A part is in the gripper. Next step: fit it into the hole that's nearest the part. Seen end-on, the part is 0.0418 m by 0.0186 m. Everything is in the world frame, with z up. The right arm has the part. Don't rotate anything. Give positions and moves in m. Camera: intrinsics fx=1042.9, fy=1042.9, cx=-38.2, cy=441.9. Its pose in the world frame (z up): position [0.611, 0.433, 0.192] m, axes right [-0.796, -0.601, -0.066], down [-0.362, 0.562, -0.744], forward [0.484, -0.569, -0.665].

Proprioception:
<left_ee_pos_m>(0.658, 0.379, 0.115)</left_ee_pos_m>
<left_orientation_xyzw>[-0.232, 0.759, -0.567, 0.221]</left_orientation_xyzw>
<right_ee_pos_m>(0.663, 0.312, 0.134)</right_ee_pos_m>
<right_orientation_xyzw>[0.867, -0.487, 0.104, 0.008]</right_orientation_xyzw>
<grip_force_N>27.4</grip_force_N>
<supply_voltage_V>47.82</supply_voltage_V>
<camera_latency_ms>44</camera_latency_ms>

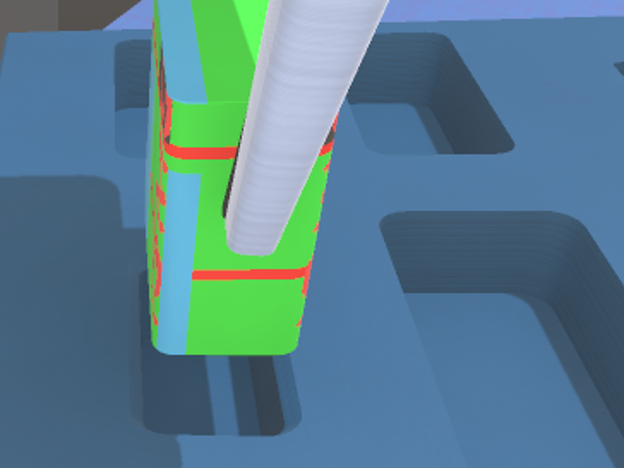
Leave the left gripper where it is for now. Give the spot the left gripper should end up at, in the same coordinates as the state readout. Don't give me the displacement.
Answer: (0.658, 0.379, 0.115)
